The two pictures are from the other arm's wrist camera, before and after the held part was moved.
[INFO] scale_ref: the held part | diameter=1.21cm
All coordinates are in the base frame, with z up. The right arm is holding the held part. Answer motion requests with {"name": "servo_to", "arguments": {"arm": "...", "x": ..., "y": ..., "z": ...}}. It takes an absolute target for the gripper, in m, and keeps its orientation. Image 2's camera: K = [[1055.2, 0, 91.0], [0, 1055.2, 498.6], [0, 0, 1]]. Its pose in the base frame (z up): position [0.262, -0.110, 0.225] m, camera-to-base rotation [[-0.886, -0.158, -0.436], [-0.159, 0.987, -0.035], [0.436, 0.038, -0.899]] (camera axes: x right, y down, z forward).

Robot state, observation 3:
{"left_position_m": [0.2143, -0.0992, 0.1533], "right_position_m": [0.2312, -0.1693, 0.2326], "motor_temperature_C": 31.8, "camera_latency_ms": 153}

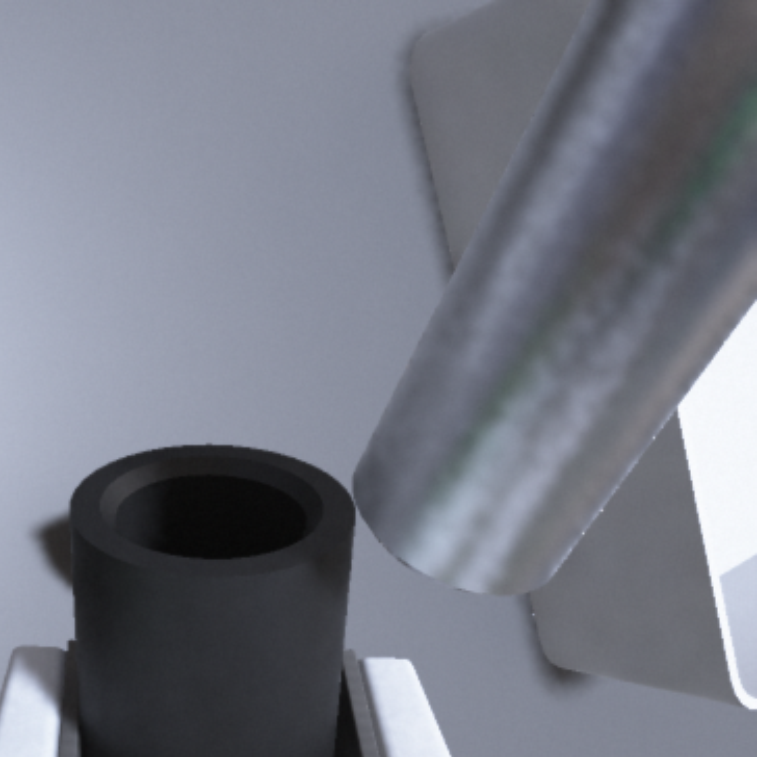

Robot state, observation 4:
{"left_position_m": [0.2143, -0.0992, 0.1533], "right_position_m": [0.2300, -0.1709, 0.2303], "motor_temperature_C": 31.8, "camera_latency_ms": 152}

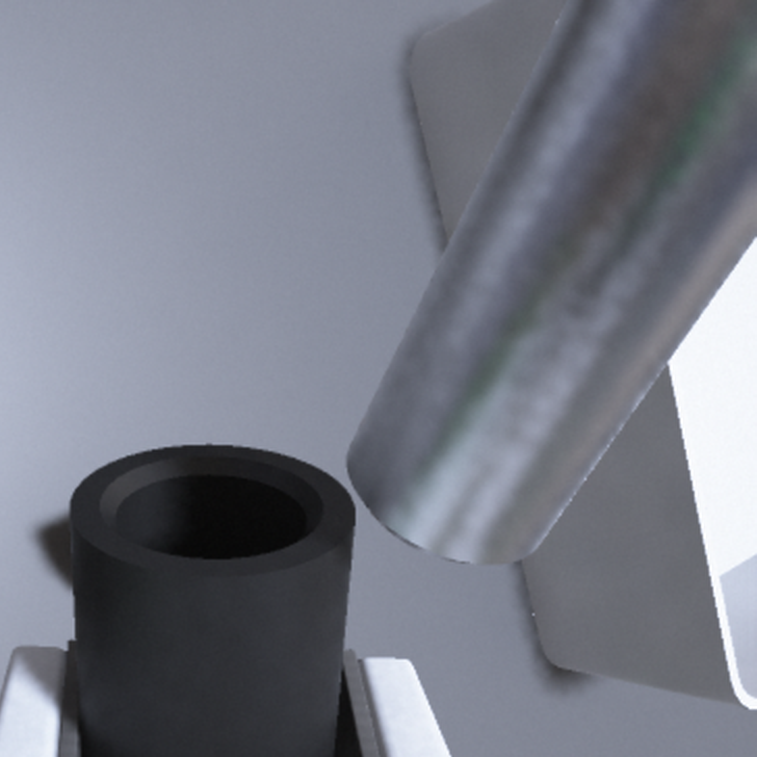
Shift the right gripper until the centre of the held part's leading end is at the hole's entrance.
{"name": "servo_to", "arguments": {"arm": "right", "x": 0.2389, "y": -0.1691, "z": 0.2196}}
